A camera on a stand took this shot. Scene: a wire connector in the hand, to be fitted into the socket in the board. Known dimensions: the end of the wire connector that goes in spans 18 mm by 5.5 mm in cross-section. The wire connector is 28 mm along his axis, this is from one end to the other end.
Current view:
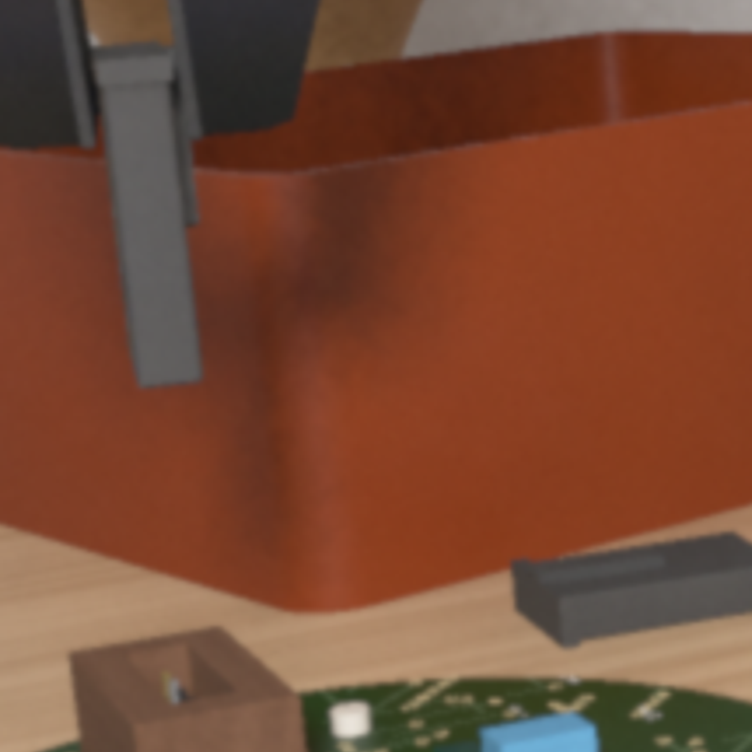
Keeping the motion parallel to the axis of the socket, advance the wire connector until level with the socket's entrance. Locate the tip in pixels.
(201, 668)
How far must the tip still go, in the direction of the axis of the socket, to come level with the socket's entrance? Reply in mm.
27.4 mm
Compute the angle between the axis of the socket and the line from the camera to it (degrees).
74 deg
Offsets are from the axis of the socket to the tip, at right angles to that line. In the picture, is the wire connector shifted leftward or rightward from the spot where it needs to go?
It's shifted rightward.
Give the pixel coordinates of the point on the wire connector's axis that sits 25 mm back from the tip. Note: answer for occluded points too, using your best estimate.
(131, 80)
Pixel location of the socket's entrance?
(179, 672)
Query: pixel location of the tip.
(165, 368)
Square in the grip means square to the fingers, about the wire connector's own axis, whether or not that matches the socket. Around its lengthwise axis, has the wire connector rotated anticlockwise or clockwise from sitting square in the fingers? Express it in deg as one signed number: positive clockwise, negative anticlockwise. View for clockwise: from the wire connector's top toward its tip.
-9
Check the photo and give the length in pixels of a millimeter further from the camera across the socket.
3.0
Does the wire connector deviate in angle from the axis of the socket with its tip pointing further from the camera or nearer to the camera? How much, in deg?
0 deg
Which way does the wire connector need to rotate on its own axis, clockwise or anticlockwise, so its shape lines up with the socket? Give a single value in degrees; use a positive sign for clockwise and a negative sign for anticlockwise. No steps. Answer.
-10
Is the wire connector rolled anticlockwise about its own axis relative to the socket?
no
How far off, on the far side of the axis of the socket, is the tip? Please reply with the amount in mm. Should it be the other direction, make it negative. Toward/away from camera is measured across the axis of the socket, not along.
0.4
